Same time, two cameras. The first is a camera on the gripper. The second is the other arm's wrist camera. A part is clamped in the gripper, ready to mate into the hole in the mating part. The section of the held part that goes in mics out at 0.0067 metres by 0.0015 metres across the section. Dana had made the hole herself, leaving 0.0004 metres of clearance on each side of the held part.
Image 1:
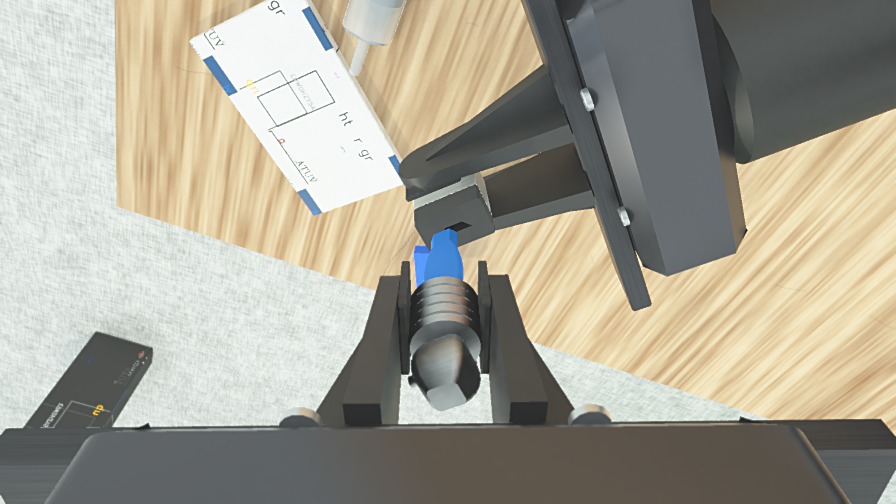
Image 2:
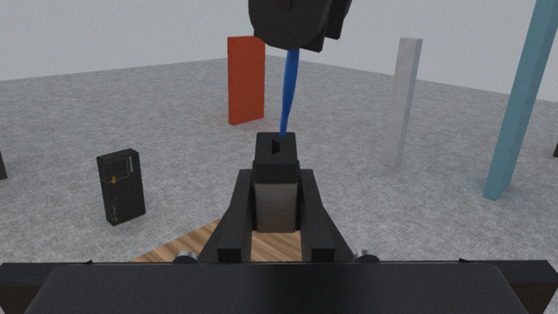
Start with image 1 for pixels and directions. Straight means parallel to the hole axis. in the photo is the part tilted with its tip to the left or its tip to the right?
right

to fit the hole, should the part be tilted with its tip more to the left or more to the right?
left

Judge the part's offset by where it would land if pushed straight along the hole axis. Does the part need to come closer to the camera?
No.

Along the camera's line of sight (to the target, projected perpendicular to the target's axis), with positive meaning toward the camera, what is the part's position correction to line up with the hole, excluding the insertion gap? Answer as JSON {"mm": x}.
{"mm": -0.9}

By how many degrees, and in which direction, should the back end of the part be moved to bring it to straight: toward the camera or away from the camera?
6°, away from the camera
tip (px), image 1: x=442, y=233
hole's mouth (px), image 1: x=455, y=228
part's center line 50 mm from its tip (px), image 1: x=446, y=380
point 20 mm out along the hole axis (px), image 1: x=461, y=280
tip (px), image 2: x=282, y=132
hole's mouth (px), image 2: x=275, y=146
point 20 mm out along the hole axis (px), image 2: x=275, y=76
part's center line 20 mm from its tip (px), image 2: x=292, y=61
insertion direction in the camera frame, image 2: [0.00, 0.85, 0.53]
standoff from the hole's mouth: 3.0 mm
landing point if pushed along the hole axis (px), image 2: x=282, y=142
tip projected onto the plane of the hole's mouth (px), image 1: x=441, y=226

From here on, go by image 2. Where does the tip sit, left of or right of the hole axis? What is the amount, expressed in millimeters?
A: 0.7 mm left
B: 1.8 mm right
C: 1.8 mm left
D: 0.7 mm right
B
